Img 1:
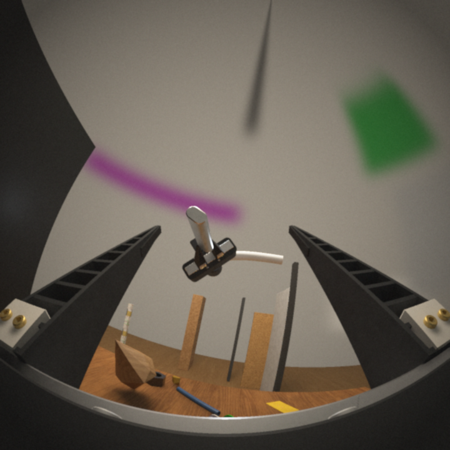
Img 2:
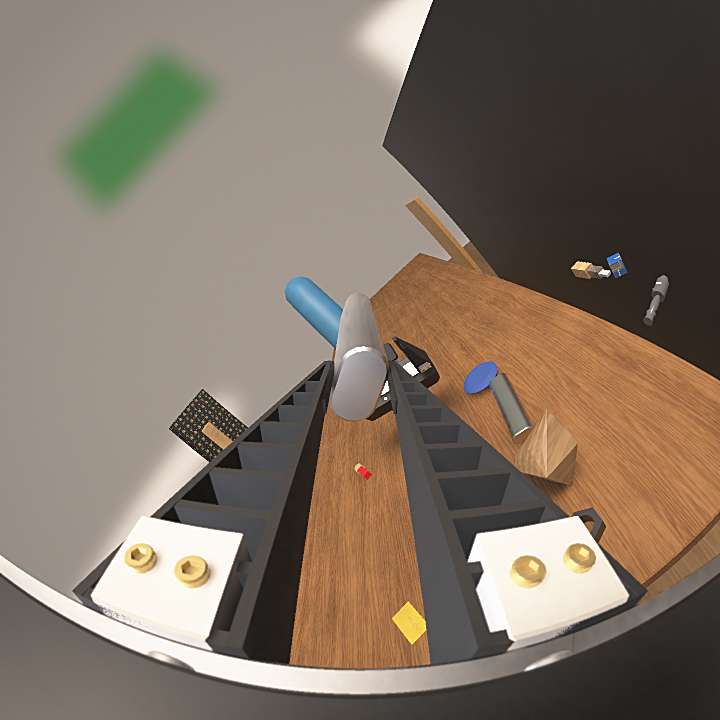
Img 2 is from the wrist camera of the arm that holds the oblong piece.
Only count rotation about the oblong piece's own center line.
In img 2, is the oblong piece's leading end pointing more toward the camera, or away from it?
away
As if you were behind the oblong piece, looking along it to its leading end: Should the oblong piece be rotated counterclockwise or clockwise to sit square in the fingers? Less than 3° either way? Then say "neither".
counterclockwise
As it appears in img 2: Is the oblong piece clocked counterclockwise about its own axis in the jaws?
no
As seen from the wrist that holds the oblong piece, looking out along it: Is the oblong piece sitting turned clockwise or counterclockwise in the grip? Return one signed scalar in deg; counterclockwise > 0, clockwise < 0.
-18
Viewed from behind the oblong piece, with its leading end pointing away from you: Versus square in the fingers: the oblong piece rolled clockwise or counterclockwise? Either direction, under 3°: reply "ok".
clockwise
